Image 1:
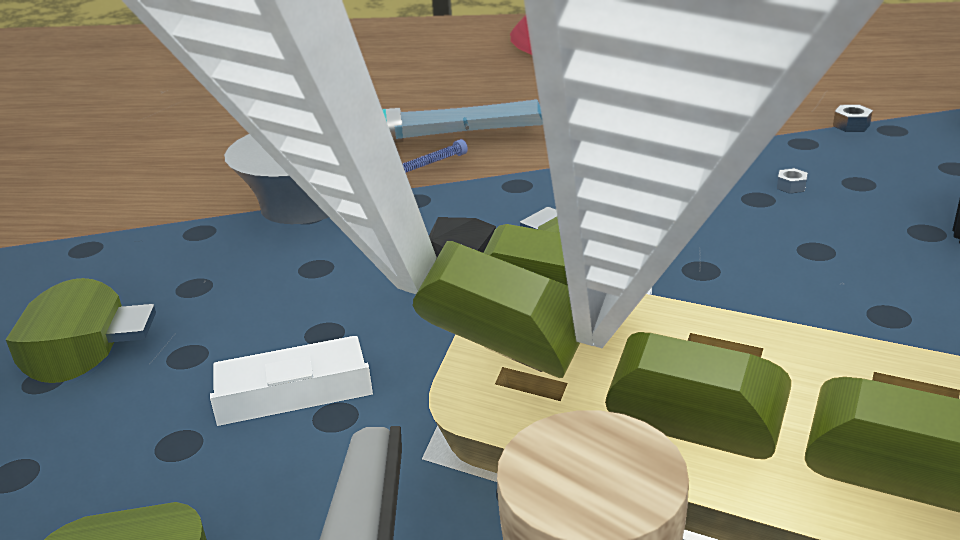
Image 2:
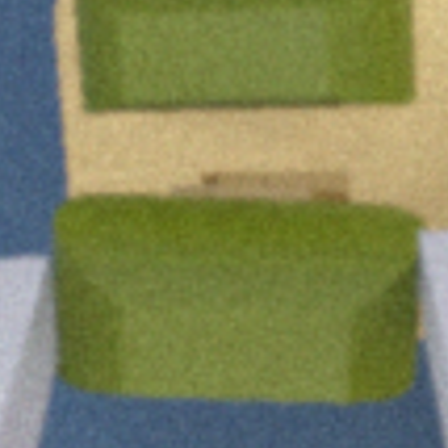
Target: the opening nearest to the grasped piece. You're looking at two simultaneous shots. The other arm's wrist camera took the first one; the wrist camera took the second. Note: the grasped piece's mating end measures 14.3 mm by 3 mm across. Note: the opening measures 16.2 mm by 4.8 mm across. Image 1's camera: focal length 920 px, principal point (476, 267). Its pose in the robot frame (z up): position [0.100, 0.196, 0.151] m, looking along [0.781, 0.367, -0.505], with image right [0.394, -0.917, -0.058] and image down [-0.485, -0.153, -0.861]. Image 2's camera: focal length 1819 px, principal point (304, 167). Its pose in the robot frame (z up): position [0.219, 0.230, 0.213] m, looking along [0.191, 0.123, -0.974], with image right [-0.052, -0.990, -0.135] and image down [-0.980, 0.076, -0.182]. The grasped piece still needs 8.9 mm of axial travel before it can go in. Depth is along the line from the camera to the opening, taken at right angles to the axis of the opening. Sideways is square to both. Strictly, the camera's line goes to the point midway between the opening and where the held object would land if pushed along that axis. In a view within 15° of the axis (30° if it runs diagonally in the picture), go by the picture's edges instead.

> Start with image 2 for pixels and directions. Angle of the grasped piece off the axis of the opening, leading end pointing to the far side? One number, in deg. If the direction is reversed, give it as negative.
-1

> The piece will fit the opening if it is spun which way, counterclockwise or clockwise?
counterclockwise

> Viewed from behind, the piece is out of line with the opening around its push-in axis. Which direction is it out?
Clockwise

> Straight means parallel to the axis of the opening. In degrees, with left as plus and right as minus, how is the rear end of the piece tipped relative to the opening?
-11°

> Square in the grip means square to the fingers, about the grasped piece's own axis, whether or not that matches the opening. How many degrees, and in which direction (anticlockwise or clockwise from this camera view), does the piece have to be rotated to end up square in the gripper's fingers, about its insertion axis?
6°, anticlockwise

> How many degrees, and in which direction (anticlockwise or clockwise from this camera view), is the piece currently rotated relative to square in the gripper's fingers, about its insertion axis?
6°, clockwise
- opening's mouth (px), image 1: (530, 383)
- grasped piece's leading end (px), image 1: (516, 354)
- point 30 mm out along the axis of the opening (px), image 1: (502, 309)
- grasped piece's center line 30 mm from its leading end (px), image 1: (498, 295)
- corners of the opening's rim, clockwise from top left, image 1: (502, 366), (567, 383), (560, 401), (494, 384)
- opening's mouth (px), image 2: (275, 193)
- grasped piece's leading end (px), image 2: (240, 199)
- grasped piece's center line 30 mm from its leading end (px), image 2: (237, 322)
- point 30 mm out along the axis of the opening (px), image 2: (229, 272)
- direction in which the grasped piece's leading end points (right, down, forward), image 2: [-0.02, -0.34, 0.94]
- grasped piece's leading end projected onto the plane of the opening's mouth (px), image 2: (253, 178)
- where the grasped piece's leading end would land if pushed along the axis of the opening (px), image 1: (523, 375)

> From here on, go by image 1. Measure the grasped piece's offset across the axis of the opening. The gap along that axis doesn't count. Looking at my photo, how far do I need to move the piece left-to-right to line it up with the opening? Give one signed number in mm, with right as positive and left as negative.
+0.8 mm

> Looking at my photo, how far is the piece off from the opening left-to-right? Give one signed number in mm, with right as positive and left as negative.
-0.8 mm
